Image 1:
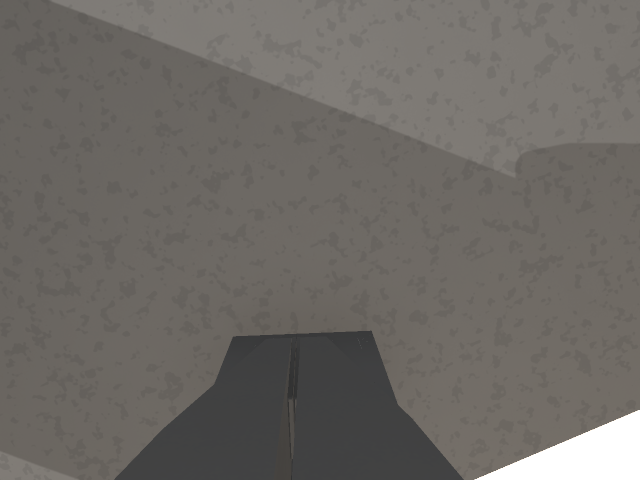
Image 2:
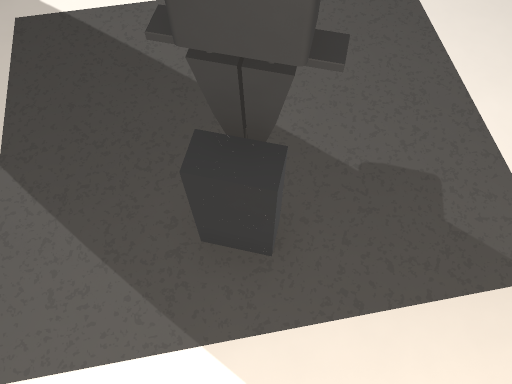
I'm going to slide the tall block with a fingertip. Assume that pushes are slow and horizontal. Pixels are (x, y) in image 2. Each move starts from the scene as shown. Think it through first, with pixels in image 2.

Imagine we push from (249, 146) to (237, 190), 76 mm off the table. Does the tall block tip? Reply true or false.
Center of mass: (238, 200)
The push is 76 mm up, and the edge of the base is 17 mm past the center of mass.
Tipping takes table friction over about 0.2, and most tables have more.
Answer: true

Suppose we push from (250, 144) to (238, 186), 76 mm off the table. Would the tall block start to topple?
Center of mass: (238, 200)
The push is 76 mm up, and the edge of the base is 17 mm past the center of mass.
Tipping takes table friction over about 0.2, and most tables have more.
Answer: Yes.
